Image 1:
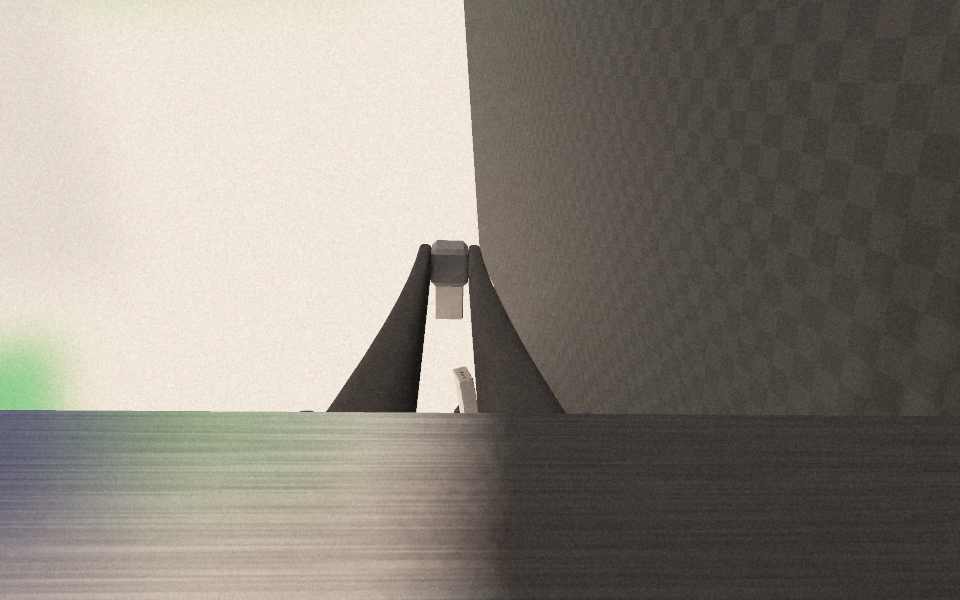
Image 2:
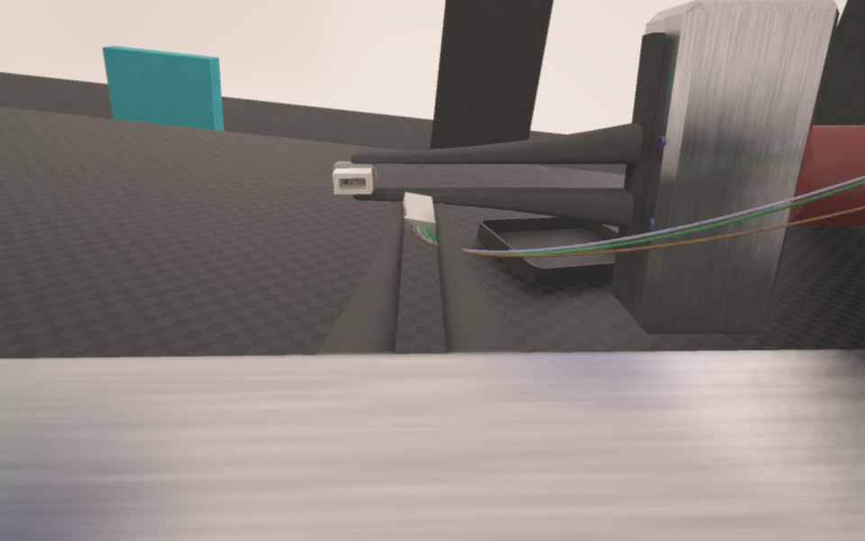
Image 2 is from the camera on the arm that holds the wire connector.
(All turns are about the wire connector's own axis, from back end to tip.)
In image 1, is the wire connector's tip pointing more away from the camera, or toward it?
Toward

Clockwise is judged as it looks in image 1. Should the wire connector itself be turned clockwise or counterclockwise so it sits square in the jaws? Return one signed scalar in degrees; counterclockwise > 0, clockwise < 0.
-11

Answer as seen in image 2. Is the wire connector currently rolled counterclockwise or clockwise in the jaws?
Clockwise

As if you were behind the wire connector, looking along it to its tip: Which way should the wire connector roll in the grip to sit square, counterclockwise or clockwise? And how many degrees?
11° counterclockwise

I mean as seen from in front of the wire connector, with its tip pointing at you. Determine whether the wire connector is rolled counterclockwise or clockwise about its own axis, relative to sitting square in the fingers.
Counterclockwise
